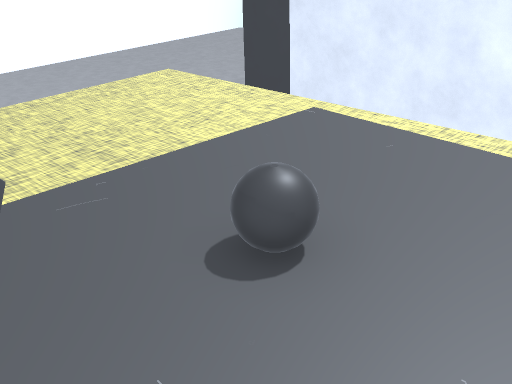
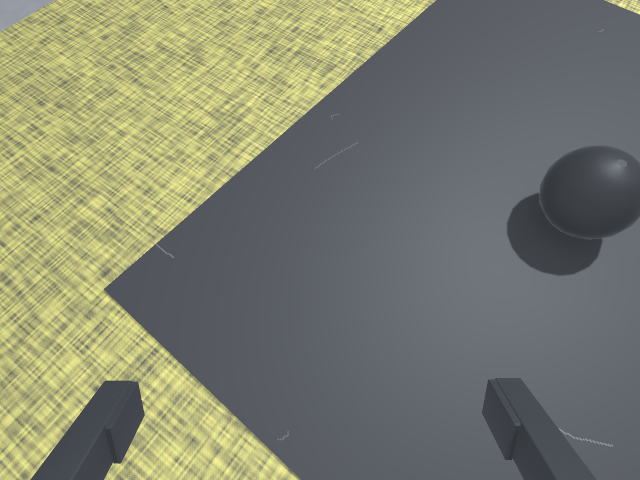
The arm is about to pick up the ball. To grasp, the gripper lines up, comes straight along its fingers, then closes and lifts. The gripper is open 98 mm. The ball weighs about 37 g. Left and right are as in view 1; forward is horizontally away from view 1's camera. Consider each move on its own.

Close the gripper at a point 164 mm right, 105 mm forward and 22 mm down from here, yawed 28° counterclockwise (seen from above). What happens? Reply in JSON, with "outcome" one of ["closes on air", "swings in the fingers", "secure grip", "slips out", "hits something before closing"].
{"outcome": "closes on air"}

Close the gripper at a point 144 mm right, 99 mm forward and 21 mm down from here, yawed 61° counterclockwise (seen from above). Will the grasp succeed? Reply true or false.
false

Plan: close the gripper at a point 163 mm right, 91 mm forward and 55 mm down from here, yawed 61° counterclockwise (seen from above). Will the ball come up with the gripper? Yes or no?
Yes

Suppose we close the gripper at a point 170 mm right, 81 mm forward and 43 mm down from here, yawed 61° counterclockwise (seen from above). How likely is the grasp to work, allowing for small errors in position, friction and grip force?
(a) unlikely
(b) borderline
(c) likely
a

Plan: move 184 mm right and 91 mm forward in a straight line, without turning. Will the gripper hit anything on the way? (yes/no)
no

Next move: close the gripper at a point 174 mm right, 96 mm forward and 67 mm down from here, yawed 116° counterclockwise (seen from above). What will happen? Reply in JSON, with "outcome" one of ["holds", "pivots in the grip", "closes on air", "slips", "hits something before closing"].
{"outcome": "slips"}
